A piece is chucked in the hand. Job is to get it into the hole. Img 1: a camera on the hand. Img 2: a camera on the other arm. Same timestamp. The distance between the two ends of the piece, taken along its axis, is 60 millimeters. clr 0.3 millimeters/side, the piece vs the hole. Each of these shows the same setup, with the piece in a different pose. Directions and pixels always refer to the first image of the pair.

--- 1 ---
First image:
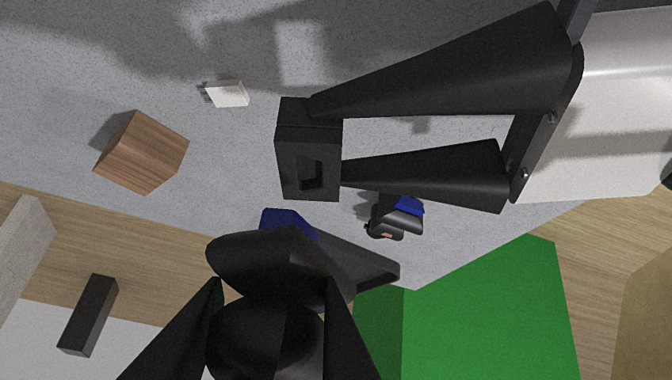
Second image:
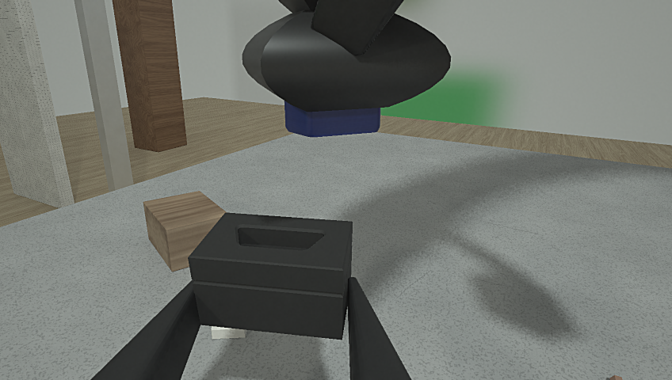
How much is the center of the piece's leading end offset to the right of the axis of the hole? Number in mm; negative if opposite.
-3.1
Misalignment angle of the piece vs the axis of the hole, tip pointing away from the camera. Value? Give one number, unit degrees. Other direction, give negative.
-1
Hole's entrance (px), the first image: (309,175)
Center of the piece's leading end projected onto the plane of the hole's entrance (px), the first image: (304,149)
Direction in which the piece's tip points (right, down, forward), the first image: [0.11, -0.84, 0.53]
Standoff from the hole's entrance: 30.4 mm

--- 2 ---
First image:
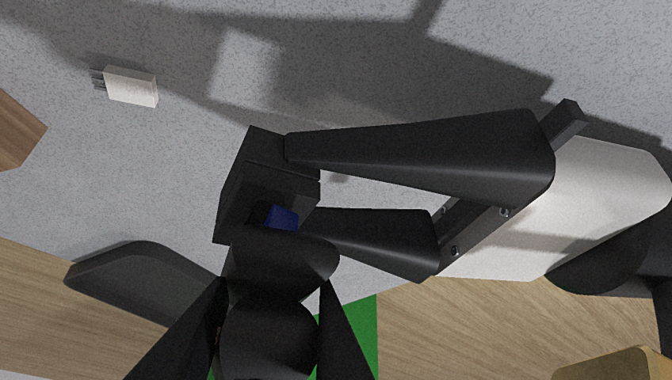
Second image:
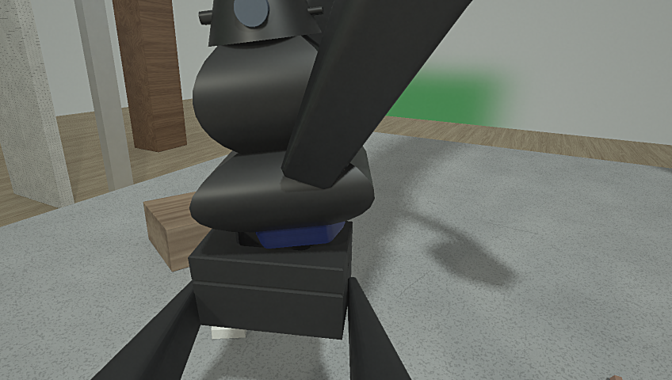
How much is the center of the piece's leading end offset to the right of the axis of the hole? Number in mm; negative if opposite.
5.5
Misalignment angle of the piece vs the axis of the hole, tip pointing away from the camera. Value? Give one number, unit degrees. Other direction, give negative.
-7
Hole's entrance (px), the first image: (262,223)
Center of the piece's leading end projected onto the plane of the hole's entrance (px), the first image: (279,215)
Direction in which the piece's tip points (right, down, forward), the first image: [0.05, -0.86, 0.51]
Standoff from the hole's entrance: 2.7 mm

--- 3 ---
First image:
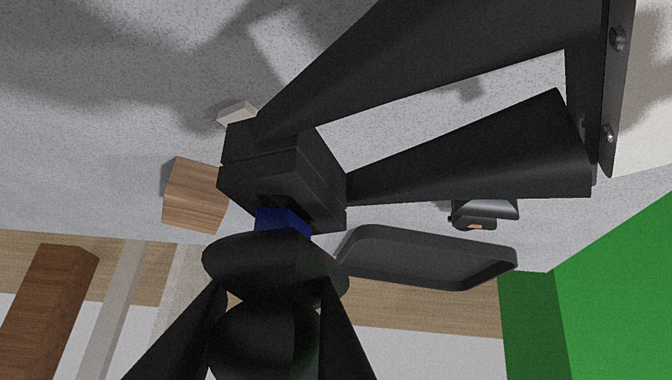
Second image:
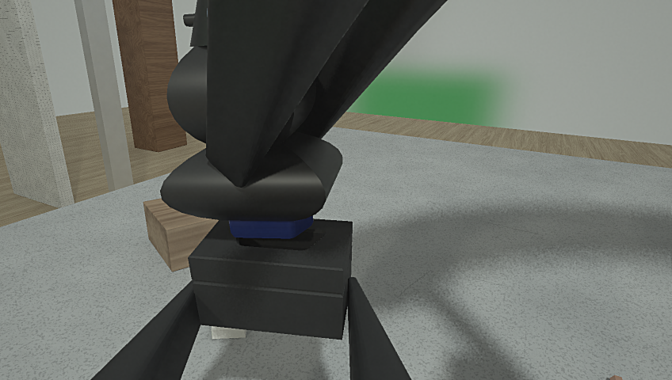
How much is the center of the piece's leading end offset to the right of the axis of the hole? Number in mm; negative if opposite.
0.4
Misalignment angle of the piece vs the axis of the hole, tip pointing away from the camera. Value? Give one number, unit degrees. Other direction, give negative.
-5
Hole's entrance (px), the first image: (287,212)
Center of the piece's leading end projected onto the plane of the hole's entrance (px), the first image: (288,216)
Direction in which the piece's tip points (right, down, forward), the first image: [0.04, -0.91, 0.41]
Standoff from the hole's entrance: 1.2 mm

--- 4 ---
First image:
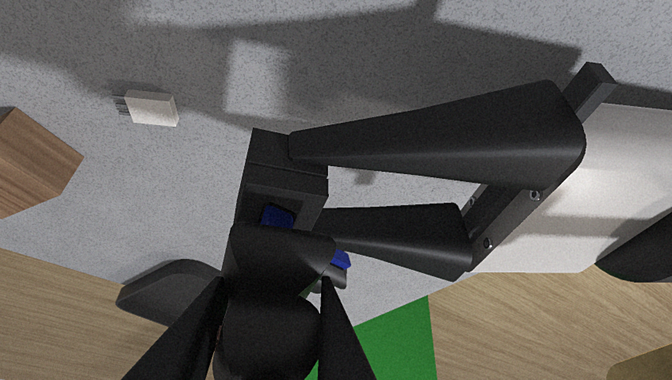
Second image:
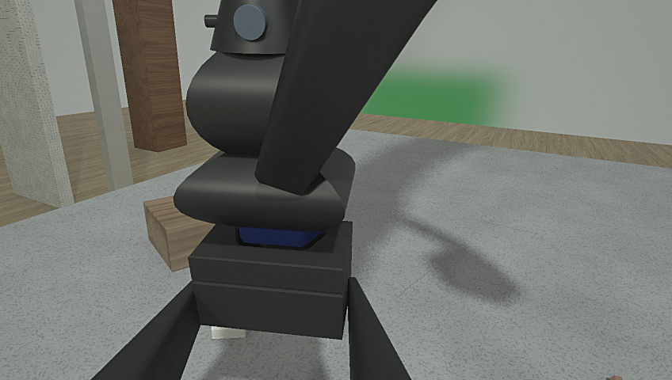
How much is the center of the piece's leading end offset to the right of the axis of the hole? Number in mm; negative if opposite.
-0.2
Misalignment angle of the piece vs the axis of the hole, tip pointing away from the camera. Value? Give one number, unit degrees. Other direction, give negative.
0
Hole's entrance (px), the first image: (274,227)
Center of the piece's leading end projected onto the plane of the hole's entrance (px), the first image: (273,226)
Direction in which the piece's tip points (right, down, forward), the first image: [-0.04, -0.79, 0.62]
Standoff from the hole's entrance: 0.2 mm
